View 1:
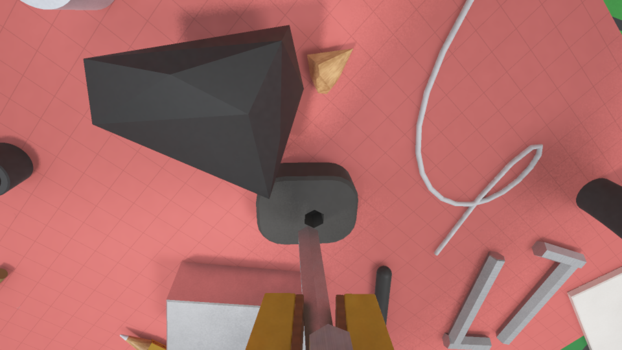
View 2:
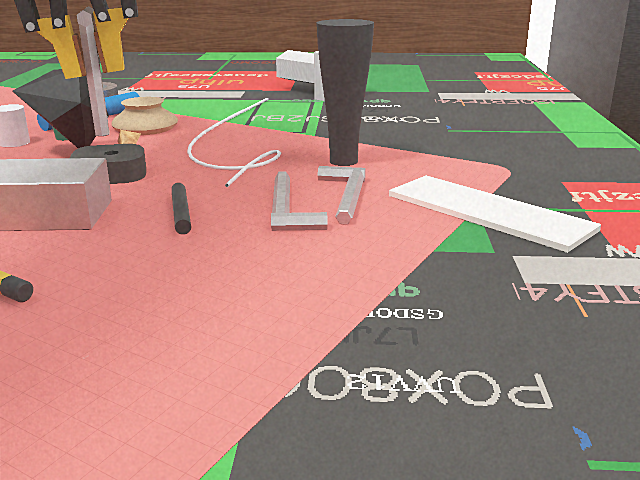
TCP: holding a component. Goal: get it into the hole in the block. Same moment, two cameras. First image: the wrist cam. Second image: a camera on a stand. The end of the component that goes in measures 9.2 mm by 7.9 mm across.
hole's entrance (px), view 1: (314, 219)
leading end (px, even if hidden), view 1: (307, 234)
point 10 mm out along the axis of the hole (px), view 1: (316, 232)
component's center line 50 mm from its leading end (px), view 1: (320, 343)
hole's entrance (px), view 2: (111, 152)
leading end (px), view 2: (102, 134)
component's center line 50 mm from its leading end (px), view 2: (90, 51)
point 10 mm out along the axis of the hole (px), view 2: (109, 137)
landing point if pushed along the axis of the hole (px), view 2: (105, 153)
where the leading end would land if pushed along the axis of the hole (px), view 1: (305, 218)

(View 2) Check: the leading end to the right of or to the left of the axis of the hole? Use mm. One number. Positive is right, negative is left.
-3.6

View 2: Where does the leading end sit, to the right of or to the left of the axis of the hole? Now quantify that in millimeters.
left, 3.6 mm

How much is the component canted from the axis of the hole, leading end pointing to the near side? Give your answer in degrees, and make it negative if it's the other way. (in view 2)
1

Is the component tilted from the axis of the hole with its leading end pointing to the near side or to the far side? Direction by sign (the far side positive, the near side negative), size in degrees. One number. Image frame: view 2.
-1

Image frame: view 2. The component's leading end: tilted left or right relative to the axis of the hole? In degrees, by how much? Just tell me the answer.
0 degrees

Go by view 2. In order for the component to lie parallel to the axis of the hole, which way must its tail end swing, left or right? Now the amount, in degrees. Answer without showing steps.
0 degrees
